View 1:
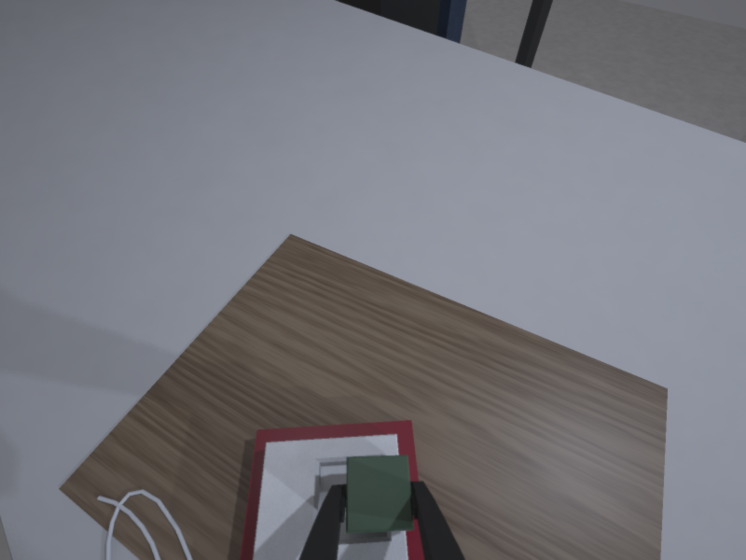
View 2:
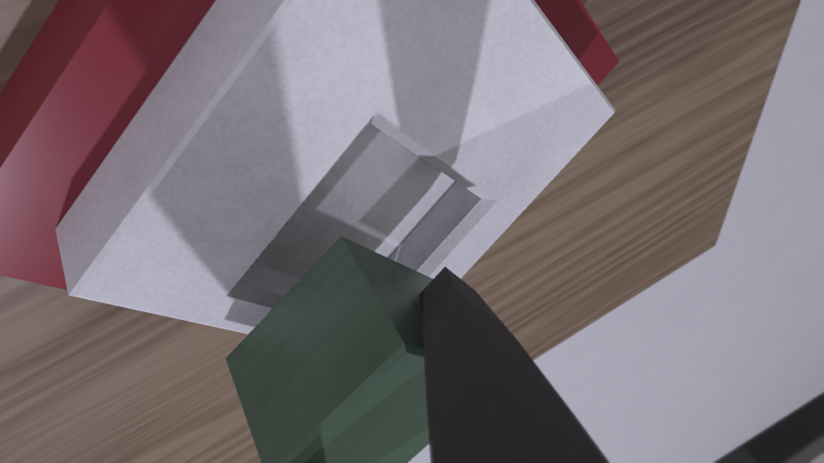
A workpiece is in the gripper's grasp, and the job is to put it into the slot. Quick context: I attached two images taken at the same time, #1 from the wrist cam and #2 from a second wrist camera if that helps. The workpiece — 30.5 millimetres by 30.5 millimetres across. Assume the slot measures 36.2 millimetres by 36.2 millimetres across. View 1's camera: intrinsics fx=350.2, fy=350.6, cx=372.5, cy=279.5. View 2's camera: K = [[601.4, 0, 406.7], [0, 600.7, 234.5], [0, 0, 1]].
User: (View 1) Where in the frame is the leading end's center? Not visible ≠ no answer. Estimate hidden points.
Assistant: (376, 496)

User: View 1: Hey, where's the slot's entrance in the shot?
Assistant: (351, 497)

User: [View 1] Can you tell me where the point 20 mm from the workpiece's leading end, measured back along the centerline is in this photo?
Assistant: (378, 492)

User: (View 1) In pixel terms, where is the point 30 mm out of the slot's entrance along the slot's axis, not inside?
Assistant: (347, 491)

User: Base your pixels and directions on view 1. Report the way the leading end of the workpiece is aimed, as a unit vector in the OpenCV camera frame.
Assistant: [-0.04, 0.59, 0.80]

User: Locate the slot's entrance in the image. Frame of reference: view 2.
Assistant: (374, 243)

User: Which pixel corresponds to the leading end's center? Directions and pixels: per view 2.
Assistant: (340, 314)

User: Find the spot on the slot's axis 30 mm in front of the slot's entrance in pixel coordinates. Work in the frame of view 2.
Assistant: (460, 362)

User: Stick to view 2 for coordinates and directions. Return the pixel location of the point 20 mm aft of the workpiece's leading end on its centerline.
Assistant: (386, 402)

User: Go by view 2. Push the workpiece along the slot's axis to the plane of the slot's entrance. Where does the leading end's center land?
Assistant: (327, 294)

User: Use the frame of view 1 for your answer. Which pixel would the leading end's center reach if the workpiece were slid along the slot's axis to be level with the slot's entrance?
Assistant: (376, 497)

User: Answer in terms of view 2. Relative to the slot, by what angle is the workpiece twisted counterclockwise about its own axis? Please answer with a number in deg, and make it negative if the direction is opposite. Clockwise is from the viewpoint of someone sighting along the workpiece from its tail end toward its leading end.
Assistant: -1

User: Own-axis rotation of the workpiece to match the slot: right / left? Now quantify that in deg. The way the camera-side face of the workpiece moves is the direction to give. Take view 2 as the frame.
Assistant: left, 1°

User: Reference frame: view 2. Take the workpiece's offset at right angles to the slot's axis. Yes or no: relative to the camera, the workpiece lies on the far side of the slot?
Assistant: Yes

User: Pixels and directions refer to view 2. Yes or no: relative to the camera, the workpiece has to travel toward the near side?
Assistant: Yes

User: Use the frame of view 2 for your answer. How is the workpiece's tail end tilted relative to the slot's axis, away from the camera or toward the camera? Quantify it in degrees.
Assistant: away, 1°

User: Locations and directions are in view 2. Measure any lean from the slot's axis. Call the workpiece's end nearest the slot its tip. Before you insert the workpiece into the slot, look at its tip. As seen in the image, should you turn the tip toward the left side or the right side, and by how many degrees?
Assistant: The left side, 3 degrees

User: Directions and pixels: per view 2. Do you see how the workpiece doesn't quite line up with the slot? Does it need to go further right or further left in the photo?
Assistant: It needs to go further right.

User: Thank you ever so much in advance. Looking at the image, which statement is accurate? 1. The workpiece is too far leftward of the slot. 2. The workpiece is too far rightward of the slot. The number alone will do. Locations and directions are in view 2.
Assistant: 1
